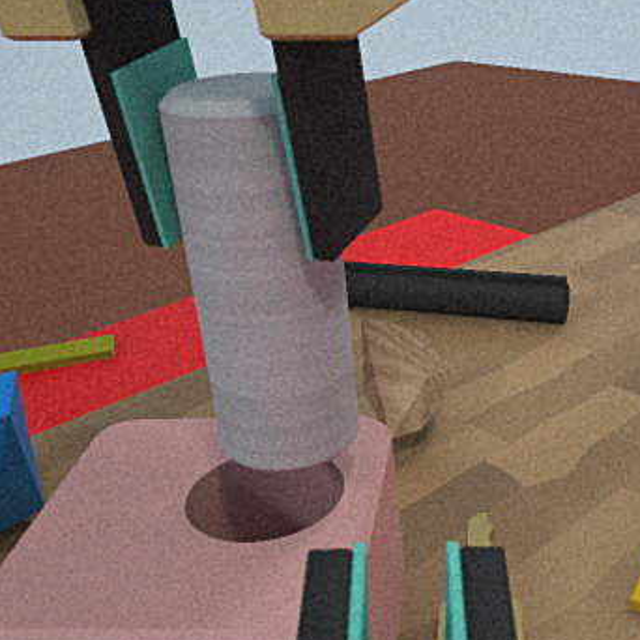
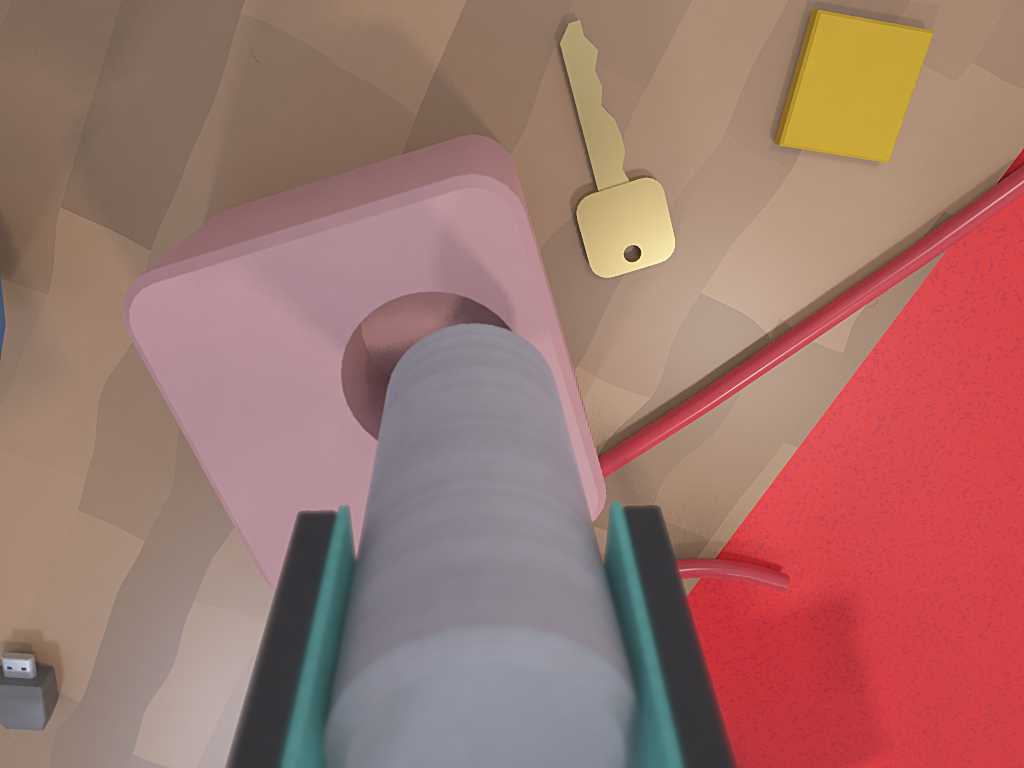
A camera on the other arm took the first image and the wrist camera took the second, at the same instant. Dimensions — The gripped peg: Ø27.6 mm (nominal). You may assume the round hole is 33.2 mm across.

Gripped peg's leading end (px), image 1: (292, 439)
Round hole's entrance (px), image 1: (265, 492)
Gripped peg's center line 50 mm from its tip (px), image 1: (258, 199)
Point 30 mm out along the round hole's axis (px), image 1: (241, 365)
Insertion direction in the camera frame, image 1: [0.05, 0.87, 0.49]
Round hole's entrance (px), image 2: (434, 379)
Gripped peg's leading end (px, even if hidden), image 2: (472, 397)
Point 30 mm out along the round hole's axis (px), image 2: (424, 469)
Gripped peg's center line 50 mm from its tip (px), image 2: (480, 610)
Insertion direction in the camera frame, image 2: [-0.04, -0.42, 0.90]
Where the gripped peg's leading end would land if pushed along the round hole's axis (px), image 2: (473, 365)
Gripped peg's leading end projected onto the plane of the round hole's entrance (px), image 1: (300, 490)
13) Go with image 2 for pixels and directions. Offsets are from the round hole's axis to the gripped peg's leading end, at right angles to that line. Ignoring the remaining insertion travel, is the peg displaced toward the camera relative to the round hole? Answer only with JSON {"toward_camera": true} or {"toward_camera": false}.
{"toward_camera": true}
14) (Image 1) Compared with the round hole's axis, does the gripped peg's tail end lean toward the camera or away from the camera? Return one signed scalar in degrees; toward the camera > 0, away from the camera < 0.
1
